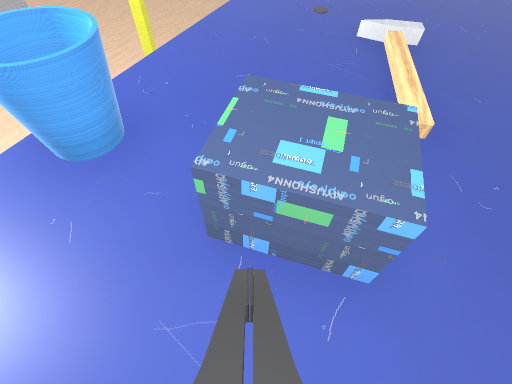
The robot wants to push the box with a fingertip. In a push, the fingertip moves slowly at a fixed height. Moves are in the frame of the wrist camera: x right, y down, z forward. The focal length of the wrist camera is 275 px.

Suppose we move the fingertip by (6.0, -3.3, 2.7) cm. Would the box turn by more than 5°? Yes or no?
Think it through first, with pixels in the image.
The push goes from (249, 275) to (365, 196).
In the image, it goes mostly right.
The center of mass is at (305, 175). Projected to the push's height, it's at (310, 155).
The push's line passes below the center of mass.
Pushing right, below the center of mass, turns it counterclockwise.
Answer: Yes

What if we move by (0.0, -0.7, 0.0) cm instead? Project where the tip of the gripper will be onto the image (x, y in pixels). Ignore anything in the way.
(249, 257)

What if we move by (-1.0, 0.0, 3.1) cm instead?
(232, 257)
